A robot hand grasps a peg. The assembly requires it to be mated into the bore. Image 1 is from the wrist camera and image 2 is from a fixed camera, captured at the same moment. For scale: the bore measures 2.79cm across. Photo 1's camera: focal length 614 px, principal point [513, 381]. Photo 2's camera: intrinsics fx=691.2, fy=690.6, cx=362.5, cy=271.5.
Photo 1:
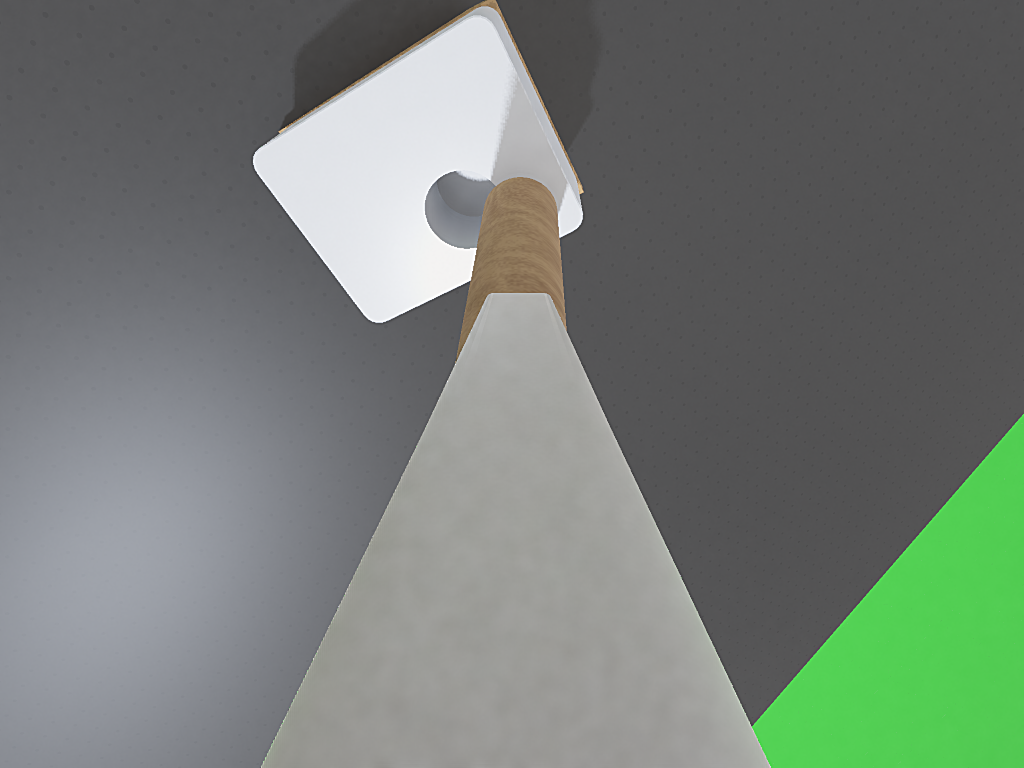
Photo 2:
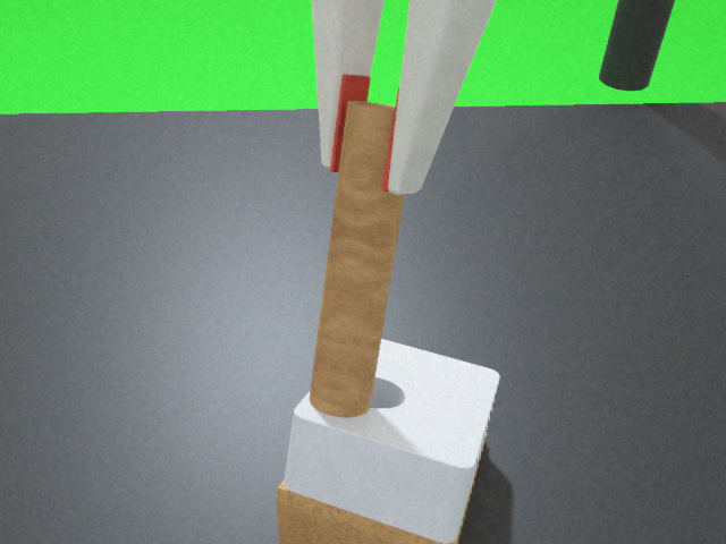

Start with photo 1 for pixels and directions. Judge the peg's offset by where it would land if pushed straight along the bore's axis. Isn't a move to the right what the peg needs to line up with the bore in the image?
No
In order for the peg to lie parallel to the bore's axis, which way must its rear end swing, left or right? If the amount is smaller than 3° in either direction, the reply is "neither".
neither
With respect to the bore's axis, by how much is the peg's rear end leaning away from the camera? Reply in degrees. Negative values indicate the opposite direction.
1.4
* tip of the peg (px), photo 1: [520, 214]
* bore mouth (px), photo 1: [464, 211]
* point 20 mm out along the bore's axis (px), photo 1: [458, 232]
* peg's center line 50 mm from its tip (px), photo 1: [516, 281]
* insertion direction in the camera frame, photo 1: [0.03, -0.58, 0.82]
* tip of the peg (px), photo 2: [339, 401]
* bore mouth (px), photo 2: [373, 391]
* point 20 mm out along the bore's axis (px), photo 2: [381, 350]
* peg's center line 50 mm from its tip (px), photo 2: [356, 287]
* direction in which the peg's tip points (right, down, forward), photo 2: [-0.14, 0.94, 0.30]
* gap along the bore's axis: 0.5 mm
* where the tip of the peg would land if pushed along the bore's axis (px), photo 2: [339, 402]
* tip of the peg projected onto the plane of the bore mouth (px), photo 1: [520, 213]
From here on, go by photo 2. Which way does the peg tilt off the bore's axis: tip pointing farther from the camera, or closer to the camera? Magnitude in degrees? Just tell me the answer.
closer, 1.0°
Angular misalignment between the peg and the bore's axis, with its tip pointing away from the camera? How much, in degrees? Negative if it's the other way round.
-1.0
